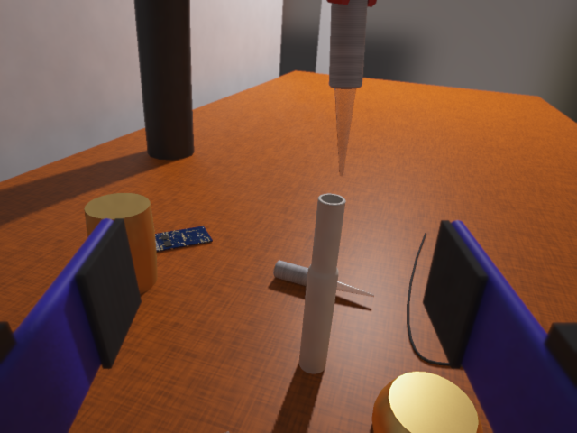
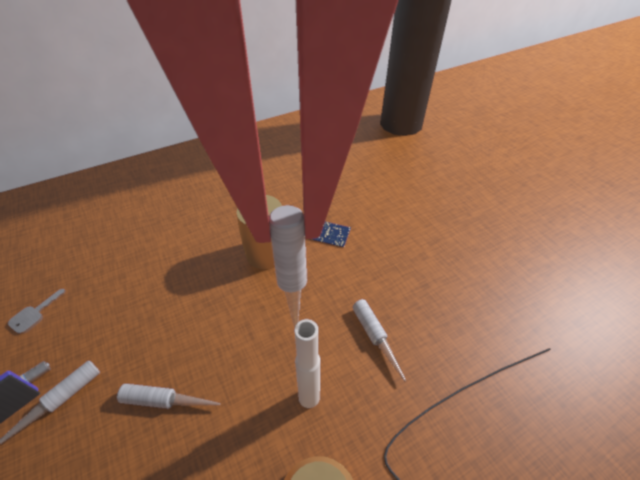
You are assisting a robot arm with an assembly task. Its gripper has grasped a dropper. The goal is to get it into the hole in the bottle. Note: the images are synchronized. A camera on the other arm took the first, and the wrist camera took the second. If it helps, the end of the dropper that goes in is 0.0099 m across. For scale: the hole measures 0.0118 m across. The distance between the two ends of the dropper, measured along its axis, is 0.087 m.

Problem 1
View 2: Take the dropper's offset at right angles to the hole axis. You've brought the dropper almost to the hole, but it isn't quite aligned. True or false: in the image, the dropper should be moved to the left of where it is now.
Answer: False
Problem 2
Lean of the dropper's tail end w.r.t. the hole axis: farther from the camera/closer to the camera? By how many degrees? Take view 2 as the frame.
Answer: Farther, 5°
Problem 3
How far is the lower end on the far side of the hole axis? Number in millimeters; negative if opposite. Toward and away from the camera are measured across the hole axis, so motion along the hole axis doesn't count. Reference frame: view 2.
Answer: -8
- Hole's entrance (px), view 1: (331, 198)
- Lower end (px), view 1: (341, 175)
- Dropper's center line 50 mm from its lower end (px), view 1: (346, 69)
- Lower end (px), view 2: (296, 328)
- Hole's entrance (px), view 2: (306, 329)
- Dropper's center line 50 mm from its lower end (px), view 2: (291, 272)
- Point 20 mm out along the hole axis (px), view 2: (305, 313)
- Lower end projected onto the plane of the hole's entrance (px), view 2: (297, 341)
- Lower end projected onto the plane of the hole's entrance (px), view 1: (337, 207)
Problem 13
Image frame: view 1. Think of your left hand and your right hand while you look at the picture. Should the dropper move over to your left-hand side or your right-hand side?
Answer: It should move over to the left-hand side.
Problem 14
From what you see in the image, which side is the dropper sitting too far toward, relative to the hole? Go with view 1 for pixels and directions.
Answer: The right
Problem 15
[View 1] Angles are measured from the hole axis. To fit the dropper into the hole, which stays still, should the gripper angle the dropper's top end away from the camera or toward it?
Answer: Angle the top end 3 degrees toward the camera.
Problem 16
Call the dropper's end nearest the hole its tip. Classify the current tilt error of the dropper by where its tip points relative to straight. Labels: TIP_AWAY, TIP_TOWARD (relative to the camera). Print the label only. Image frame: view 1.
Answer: TIP_TOWARD
